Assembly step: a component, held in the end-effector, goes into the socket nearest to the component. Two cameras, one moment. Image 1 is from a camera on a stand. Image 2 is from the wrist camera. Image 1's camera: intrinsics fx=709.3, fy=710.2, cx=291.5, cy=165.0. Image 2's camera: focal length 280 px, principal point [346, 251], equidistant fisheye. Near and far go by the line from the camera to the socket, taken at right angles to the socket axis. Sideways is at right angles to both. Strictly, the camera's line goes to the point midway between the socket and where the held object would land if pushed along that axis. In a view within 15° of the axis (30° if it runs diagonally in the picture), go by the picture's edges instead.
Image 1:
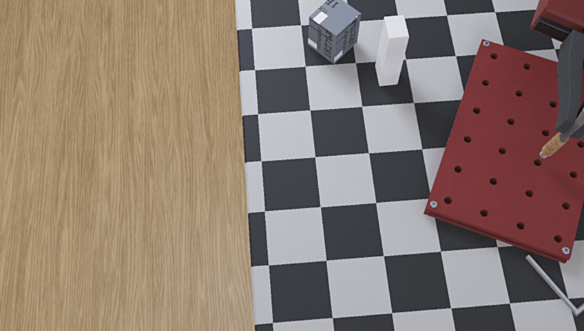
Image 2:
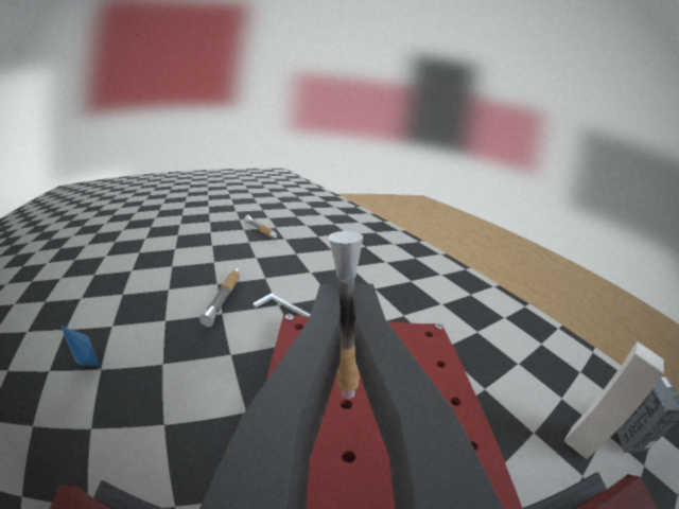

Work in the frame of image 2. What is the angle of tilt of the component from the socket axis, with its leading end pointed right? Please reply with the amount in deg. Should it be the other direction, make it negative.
+7
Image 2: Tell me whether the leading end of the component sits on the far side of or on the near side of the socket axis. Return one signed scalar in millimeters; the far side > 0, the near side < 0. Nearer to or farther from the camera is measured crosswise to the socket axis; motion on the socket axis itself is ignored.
-2
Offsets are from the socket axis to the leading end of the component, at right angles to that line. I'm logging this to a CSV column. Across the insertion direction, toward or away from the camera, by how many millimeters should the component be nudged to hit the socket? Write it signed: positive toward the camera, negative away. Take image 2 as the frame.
-2
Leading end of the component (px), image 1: [543, 154]
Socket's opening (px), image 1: [537, 162]
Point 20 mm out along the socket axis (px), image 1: [544, 152]
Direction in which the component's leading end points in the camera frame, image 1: [-0.12, 0.39, 0.92]
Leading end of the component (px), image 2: [348, 394]
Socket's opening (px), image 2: [346, 404]
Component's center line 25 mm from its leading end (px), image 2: [347, 362]
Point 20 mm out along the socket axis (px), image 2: [350, 382]
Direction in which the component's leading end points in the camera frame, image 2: [0.01, 0.92, 0.39]
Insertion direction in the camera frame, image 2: [-0.11, 0.91, 0.39]
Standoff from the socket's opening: 12 mm
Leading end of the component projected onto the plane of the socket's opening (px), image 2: [345, 407]
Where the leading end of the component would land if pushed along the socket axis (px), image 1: [538, 160]
